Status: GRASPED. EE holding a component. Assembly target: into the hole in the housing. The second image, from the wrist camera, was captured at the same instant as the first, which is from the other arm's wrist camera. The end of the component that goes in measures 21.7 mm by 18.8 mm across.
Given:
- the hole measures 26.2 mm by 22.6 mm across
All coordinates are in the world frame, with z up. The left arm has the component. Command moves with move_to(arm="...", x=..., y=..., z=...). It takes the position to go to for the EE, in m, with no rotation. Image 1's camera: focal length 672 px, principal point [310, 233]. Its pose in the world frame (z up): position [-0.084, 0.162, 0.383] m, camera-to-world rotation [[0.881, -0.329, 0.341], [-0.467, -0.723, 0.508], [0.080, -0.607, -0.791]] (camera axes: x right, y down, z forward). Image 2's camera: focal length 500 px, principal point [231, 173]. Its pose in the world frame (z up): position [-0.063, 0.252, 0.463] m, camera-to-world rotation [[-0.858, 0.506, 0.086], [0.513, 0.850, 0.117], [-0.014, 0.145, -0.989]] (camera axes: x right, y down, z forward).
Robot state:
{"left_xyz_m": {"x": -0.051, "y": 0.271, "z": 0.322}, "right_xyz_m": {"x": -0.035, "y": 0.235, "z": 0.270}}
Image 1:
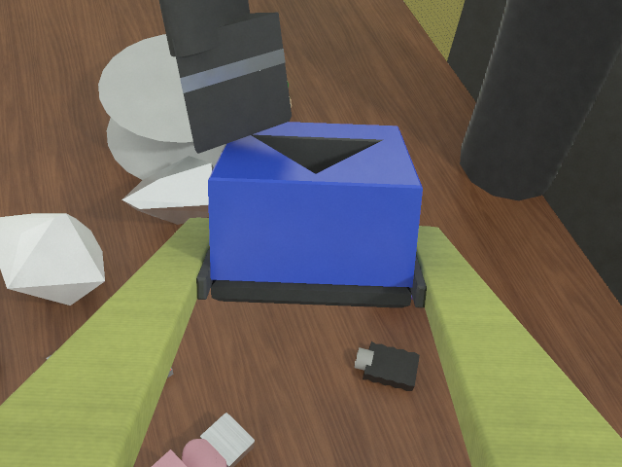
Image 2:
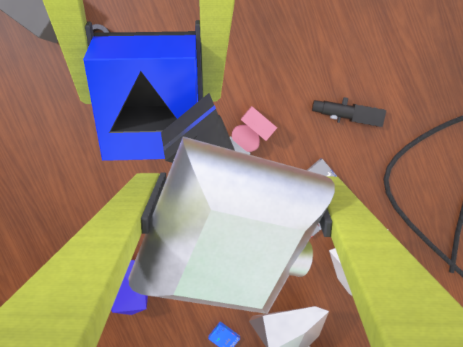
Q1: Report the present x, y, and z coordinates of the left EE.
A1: {"x": -0.051, "y": 0.271, "z": 0.322}

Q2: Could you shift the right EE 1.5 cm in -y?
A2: move_to(arm="right", x=-0.035, y=0.220, z=0.270)
